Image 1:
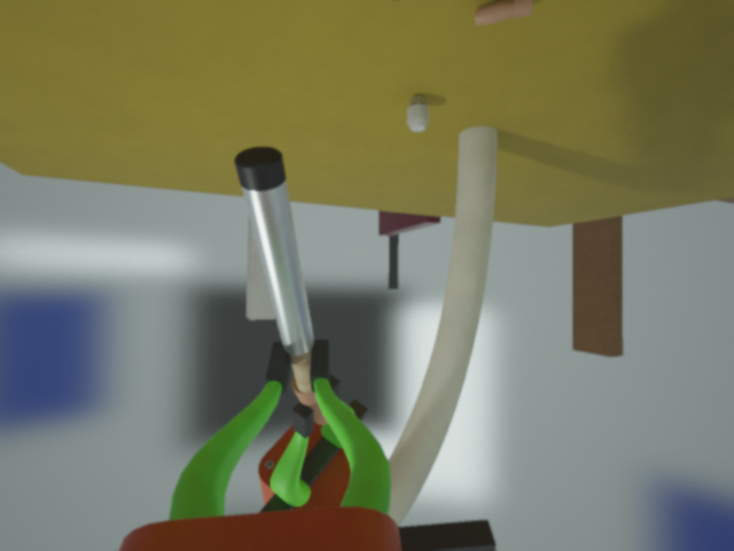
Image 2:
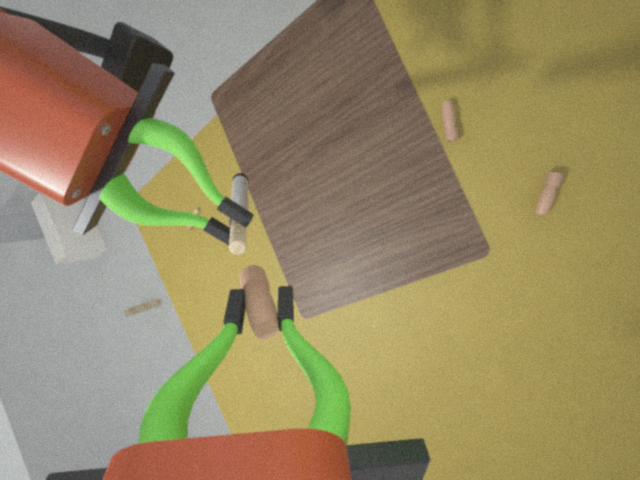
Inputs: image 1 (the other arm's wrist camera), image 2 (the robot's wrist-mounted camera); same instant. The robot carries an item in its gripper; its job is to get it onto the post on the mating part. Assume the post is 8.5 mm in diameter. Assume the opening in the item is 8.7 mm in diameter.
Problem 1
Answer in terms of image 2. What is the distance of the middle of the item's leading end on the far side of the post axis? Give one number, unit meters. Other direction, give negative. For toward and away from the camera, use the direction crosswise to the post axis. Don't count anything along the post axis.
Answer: 0.0082

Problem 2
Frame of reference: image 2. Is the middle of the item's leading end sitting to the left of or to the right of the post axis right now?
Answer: right

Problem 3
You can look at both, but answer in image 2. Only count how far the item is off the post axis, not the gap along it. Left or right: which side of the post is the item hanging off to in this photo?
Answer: right

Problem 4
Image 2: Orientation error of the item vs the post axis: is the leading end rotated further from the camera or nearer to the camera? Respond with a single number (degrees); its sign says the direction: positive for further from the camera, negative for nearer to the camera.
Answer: 4

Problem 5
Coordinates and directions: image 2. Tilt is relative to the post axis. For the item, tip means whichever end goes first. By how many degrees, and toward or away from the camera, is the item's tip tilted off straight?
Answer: 4 degrees, away from the camera.

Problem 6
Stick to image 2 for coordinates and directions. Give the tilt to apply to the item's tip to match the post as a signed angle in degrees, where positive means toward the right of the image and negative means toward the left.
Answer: +7°

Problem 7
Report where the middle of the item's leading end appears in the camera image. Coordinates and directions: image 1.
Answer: x=304, y=380

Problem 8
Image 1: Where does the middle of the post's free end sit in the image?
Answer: x=308, y=384

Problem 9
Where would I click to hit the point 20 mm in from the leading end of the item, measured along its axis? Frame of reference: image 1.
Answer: x=314, y=399

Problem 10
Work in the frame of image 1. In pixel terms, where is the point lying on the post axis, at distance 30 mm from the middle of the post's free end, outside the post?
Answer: x=315, y=419

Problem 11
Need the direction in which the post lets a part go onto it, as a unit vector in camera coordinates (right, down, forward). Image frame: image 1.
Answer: [-0.01, -0.74, -0.67]

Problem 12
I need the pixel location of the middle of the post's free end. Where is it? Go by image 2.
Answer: x=237, y=248

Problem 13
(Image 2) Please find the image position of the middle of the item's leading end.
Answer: x=252, y=276

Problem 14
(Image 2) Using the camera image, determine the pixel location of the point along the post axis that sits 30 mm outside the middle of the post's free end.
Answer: x=236, y=285

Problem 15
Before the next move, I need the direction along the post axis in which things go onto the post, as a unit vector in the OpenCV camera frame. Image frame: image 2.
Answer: [-0.19, -0.50, 0.84]

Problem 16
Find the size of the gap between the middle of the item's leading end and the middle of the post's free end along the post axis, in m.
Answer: 0.0124

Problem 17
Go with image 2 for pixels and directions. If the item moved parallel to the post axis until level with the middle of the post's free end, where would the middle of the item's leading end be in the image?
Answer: x=252, y=261

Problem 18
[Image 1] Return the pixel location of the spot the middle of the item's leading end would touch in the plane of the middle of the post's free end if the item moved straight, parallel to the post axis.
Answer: x=301, y=364
